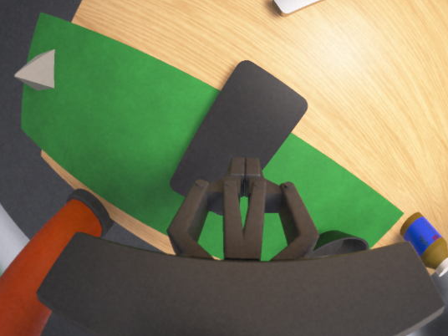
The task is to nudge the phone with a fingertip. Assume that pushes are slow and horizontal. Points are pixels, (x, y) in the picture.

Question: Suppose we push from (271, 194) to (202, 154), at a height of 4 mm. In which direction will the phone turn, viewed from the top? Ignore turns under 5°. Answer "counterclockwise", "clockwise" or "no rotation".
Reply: clockwise
